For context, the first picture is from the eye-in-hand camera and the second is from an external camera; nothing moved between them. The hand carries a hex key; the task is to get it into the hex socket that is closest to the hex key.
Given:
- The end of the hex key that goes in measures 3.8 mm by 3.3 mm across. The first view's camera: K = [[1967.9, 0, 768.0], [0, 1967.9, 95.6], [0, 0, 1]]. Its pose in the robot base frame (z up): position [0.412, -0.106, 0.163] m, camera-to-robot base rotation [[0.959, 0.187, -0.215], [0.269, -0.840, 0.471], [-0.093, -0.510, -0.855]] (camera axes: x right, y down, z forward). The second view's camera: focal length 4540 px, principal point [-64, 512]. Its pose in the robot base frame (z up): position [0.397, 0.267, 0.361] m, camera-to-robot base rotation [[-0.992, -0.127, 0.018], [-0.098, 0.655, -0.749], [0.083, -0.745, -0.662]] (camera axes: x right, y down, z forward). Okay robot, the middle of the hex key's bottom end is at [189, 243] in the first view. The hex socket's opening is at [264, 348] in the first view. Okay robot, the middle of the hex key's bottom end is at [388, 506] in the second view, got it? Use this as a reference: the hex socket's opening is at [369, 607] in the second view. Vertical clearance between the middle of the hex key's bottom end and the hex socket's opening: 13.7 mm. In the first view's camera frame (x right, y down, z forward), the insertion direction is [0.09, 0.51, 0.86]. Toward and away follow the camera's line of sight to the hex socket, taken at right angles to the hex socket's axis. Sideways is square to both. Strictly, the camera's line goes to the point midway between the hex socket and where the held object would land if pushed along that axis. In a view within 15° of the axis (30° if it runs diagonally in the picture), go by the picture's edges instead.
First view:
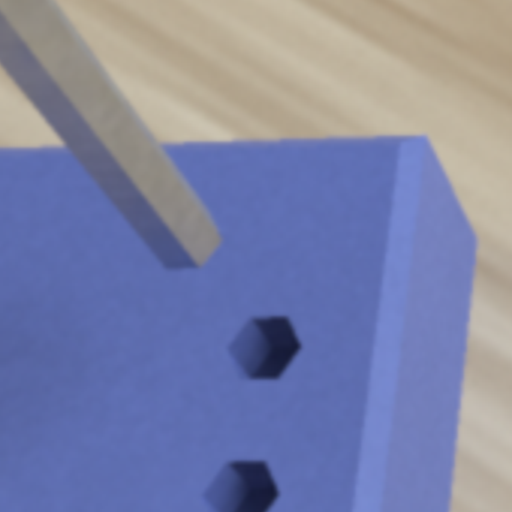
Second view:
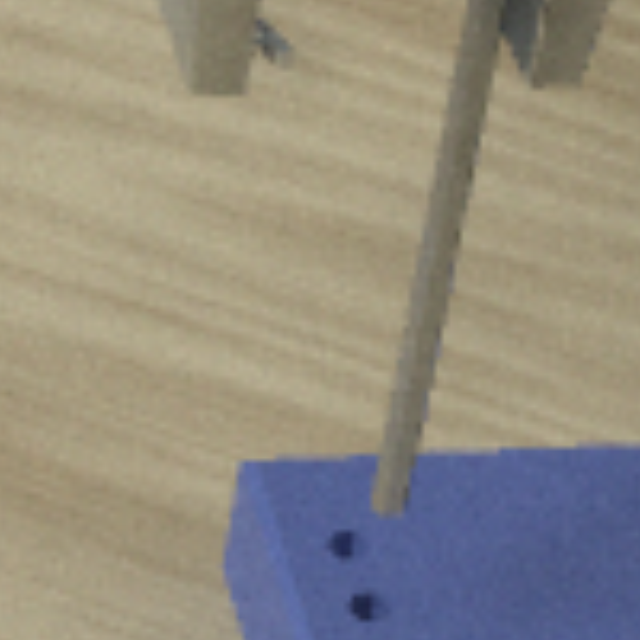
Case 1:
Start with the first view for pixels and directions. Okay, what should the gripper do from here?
It's lined up and straight, so push it straight in.
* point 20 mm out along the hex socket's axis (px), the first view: [142, 192]
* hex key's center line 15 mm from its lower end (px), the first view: [82, 102]
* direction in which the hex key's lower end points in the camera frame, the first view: [0.09, 0.51, 0.86]
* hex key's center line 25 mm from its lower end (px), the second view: [427, 309]
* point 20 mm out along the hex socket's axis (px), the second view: [399, 456]
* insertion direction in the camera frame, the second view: [-0.08, 0.74, 0.66]
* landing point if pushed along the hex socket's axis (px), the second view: [367, 608]
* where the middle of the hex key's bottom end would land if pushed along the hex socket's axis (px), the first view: [268, 344]
